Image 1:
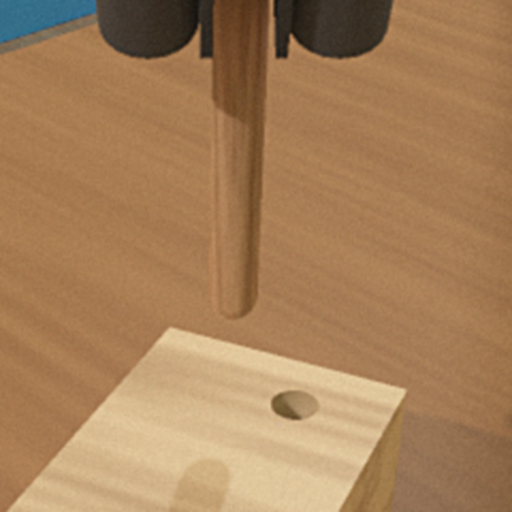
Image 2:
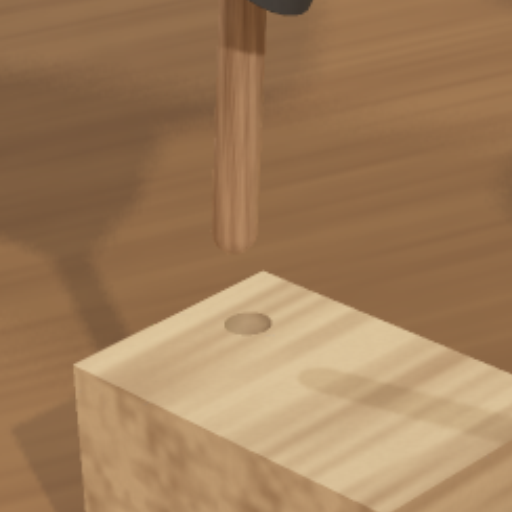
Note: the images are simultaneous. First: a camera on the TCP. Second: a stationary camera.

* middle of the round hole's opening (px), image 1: (294, 404)
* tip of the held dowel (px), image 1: (232, 314)
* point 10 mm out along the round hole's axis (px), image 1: (299, 333)
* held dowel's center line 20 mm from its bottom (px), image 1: (237, 152)
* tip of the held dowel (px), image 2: (233, 251)
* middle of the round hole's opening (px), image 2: (248, 323)
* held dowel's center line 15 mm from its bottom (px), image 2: (238, 133)
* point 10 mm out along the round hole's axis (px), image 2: (244, 249)
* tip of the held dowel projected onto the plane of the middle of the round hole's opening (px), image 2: (238, 354)
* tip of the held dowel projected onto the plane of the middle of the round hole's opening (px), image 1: (231, 412)
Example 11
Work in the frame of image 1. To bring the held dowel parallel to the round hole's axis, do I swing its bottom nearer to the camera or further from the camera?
nearer
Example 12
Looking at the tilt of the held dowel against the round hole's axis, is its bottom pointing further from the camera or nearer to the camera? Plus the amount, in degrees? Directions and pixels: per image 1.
5° further
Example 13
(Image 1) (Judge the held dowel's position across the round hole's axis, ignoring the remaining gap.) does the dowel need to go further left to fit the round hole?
no
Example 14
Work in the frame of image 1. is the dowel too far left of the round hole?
yes
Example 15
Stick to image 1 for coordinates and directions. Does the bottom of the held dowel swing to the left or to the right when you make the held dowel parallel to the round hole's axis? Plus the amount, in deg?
1° right
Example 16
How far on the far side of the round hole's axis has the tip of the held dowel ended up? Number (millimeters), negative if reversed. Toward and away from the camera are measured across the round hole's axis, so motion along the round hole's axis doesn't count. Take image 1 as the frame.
-2
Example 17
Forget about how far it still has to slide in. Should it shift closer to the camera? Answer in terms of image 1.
No
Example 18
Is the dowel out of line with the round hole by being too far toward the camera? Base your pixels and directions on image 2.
Yes
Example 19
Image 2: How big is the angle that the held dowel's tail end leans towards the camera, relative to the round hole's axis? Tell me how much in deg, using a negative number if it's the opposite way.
+1
